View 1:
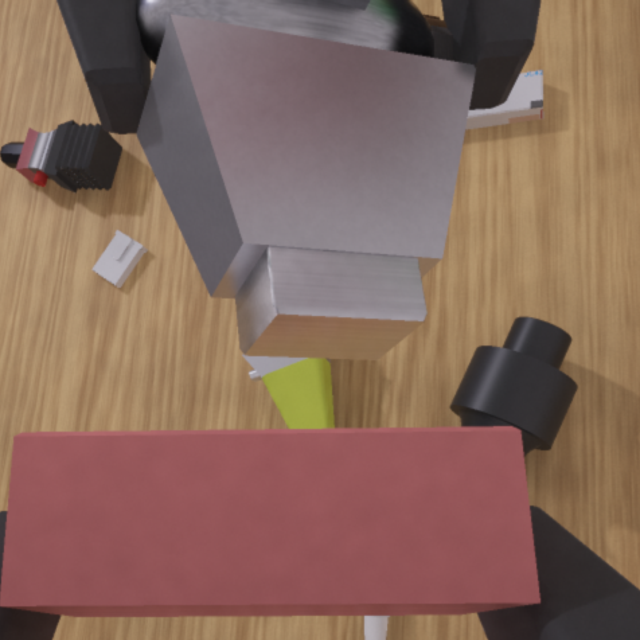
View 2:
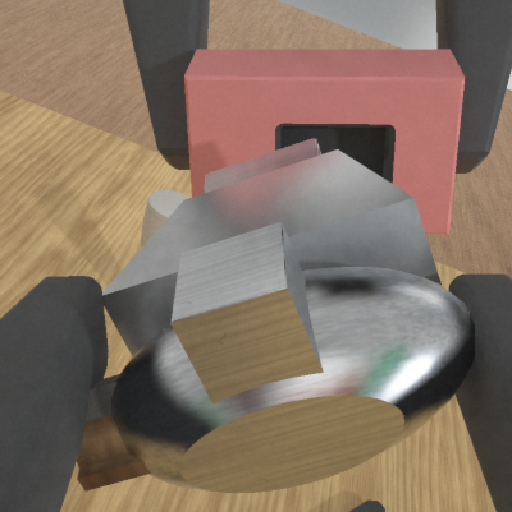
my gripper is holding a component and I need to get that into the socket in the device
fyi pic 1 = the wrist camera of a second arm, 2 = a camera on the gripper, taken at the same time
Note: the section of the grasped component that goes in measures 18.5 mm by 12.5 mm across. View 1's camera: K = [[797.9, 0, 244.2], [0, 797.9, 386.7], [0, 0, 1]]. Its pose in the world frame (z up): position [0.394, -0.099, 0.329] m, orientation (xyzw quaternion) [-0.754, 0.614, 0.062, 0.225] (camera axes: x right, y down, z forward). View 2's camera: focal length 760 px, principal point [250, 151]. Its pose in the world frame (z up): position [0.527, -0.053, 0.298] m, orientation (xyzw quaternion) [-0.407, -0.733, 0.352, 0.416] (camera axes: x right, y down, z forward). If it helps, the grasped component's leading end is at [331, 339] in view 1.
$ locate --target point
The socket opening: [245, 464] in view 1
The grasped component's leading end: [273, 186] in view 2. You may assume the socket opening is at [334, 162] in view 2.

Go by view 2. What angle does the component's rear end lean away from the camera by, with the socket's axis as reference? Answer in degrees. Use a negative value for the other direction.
1
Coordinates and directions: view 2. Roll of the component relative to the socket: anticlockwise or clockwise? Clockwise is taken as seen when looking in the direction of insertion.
Anticlockwise
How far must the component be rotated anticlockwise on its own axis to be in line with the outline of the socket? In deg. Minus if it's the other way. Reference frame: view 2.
-19
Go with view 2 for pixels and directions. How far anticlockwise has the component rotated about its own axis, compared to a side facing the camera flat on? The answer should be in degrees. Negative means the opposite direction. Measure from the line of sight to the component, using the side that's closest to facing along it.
16
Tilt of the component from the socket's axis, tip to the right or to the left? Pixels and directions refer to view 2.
Left
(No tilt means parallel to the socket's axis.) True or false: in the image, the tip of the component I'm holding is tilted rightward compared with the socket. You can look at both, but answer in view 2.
False
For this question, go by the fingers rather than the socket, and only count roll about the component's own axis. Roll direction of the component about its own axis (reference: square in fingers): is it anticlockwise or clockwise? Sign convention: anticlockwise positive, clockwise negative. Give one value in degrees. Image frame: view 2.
19
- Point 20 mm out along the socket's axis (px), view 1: [244, 301]
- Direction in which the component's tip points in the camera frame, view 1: [0.09, 0.94, -0.32]
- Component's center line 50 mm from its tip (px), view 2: [288, 423]
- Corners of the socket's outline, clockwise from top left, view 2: [280, 128], [390, 129], [386, 195], [281, 193]
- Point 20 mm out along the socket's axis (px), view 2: [337, 219]
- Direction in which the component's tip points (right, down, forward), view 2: [-0.01, -0.44, 0.90]
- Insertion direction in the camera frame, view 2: [0.08, -0.42, 0.90]
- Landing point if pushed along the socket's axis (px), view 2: [277, 149]
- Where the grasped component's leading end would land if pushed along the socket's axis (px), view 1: [336, 458]
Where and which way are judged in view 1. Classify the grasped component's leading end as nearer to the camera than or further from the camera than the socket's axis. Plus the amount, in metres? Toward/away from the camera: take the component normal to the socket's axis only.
Nearer, 0.002 m
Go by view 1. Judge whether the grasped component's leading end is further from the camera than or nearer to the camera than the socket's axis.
Nearer
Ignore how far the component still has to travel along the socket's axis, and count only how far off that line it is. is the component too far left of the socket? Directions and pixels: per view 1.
no
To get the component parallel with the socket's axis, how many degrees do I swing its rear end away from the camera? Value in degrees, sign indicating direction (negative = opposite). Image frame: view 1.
-1
